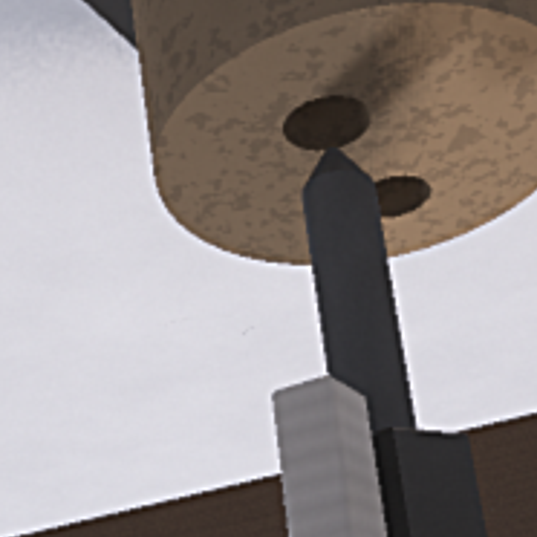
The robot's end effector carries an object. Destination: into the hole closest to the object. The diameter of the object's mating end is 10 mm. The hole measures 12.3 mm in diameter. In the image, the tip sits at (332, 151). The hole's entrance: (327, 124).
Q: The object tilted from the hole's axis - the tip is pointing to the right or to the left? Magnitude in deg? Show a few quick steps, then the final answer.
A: Tip at (332, 151)
50 mm back along its center line: (389, 510)
If it were straight, that would be at (403, 505)
The difference has a component of 14.6 px to the left
At about 8.39 px/mm, that's 14.6 / 8.39 = 1.7 mm
Its back end leans asin(1.7 / 50) = 2° that way, so its tip points to the right
Final answer: 2° right
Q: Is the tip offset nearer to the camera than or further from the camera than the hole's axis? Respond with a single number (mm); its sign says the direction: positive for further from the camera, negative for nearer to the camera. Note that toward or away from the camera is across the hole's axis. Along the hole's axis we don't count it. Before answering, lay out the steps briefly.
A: Tip at (332, 151), hole at (327, 124)
Gap along the axis ≈ 3.8 mm
Pushed straight in, it lands at (327, 128)
Its miss has a component of 3.9 px further from the camera
Scale that way ≈ 4.34 px/mm
Offset = 3.9 / 4.34 = 0.9 mm
Final answer: 0.9
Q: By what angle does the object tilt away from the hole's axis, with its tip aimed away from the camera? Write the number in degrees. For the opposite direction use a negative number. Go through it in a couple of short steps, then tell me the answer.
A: If it were straight, the object would be seen about 56° from end-on
It's seen about 58° from end-on
Its back end leans 58 - 56 = 2° further from the camera, so its tip points nearer to the camera
Final answer: -2
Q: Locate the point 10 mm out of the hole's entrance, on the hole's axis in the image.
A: (340, 187)
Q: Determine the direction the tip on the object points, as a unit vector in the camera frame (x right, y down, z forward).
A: [-0.15, -0.93, 0.32]
